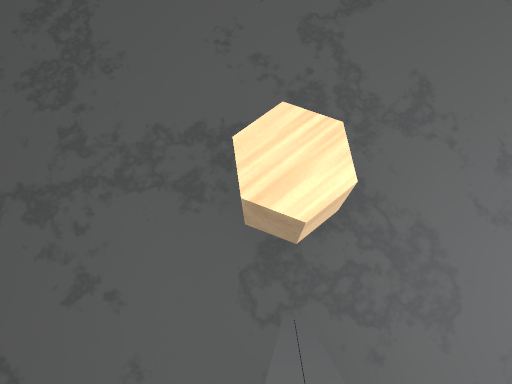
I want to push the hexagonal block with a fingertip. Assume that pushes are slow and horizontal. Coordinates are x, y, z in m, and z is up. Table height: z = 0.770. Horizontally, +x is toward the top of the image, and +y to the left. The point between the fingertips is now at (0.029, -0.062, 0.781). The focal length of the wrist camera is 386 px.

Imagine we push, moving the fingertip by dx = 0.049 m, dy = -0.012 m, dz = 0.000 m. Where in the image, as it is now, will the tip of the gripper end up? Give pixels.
(323, 177)

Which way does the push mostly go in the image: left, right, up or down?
up

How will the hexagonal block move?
It slides, and turns counterclockwise by about 35° (seen from above).
